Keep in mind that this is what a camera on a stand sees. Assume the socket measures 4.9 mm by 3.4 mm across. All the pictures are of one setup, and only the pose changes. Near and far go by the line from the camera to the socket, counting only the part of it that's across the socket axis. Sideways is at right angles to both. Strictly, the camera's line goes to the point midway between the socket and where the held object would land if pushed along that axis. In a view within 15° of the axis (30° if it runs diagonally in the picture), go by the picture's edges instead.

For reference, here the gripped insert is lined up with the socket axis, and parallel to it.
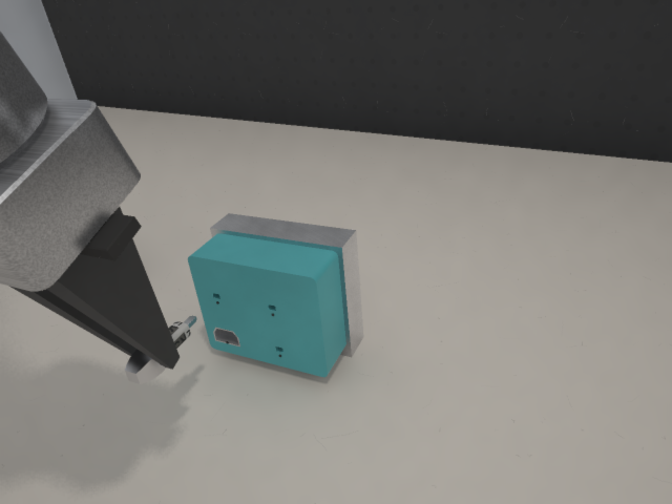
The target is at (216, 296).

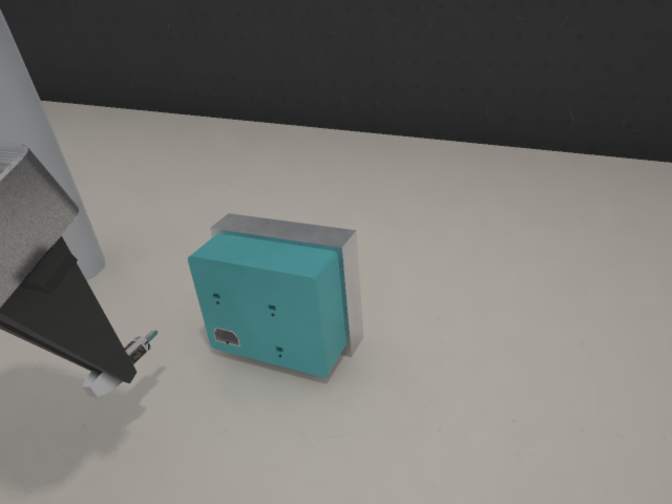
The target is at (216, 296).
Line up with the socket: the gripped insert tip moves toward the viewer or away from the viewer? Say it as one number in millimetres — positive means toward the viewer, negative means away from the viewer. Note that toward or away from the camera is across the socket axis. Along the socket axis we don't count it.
28.0

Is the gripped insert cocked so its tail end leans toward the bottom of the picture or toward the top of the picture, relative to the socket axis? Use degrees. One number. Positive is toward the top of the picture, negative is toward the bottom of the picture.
0

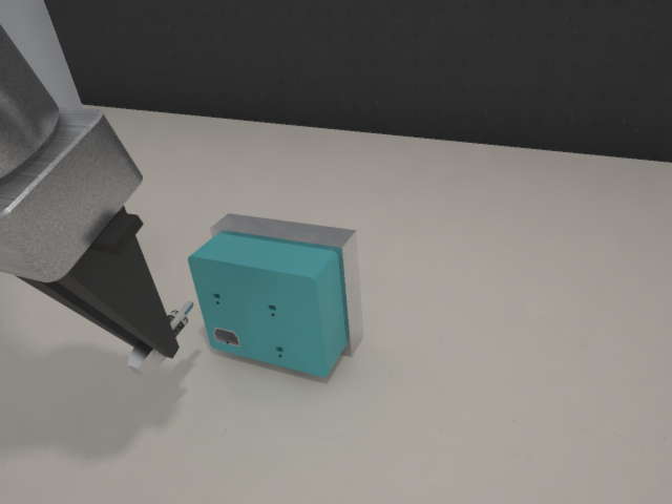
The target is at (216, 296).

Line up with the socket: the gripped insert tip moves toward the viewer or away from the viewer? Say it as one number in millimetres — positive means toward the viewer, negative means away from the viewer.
7.7

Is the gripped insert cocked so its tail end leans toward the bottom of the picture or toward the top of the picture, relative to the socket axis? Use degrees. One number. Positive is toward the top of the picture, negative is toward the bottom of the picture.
-7

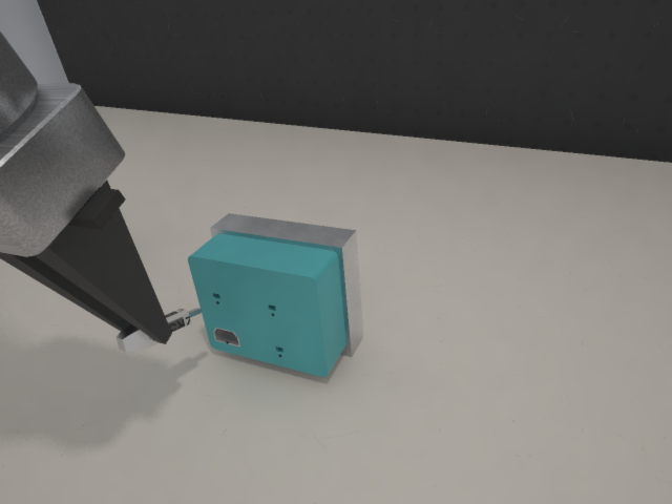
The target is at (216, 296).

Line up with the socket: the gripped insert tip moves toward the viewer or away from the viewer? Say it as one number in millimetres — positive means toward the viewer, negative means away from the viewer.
7.5

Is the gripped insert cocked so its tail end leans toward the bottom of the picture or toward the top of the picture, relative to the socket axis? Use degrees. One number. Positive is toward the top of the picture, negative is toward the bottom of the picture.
18

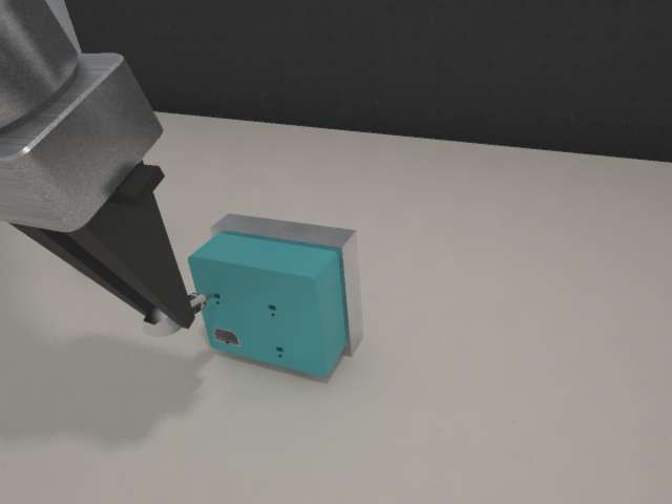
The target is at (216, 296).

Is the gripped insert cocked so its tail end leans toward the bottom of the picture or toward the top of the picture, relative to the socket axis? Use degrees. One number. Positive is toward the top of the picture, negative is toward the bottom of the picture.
10

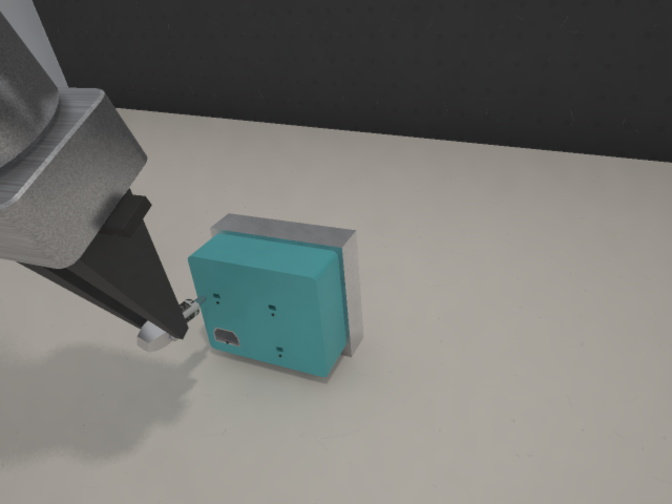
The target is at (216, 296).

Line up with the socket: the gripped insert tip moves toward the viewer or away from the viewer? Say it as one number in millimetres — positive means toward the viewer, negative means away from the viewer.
5.1

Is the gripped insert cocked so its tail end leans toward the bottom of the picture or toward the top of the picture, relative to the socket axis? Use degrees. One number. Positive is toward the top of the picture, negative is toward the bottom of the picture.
5

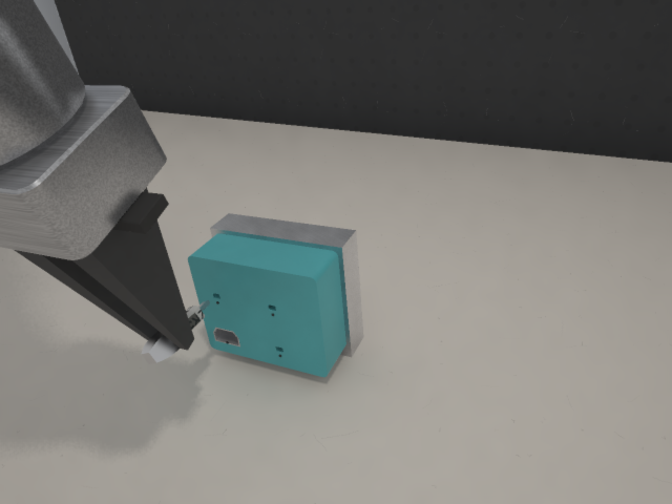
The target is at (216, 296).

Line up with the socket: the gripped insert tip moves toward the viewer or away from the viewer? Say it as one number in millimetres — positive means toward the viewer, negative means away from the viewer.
0.4

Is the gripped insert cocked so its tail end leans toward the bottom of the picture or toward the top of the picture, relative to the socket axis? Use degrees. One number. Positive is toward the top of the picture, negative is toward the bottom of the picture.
0
